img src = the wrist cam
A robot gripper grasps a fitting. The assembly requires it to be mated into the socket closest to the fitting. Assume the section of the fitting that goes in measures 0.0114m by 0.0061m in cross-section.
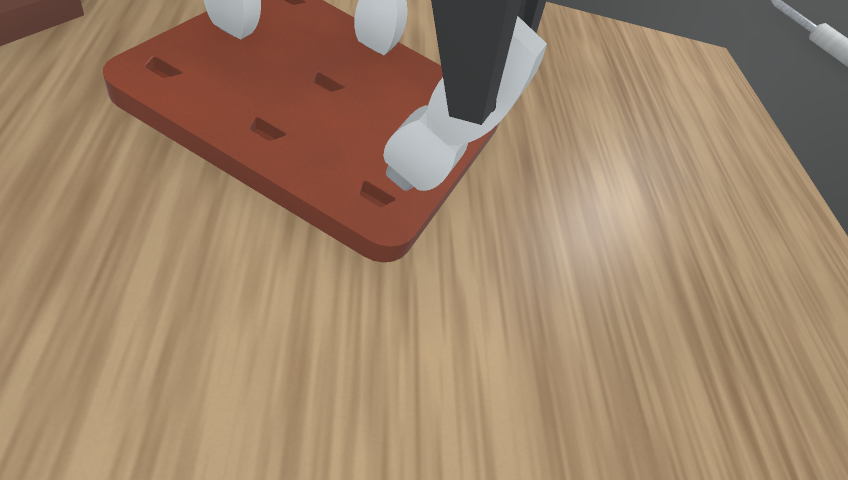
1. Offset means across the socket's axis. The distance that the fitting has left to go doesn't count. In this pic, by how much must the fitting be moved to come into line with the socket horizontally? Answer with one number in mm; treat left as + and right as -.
+6 mm

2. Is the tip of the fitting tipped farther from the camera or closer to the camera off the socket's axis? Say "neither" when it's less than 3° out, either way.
farther

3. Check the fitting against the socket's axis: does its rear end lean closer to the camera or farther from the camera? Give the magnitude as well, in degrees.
14° closer

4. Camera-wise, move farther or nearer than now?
Farther

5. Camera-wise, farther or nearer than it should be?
Nearer

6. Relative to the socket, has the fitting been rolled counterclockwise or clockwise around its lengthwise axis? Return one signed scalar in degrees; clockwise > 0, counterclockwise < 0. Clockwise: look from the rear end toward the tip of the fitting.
0

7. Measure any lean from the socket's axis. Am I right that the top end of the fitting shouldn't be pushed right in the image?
Yes

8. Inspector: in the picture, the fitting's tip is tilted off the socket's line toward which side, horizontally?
Left

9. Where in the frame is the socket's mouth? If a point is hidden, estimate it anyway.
(375,194)

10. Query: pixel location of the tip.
(400,176)

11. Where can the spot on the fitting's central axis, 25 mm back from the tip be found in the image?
(437,135)

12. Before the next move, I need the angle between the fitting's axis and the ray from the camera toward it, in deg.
33

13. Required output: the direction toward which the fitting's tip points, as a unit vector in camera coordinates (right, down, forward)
[-0.41, 0.32, 0.85]

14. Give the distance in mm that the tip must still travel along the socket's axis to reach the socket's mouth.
12 mm

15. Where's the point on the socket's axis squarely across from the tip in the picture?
(383,167)

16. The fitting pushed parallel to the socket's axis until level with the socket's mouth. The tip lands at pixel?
(391,203)
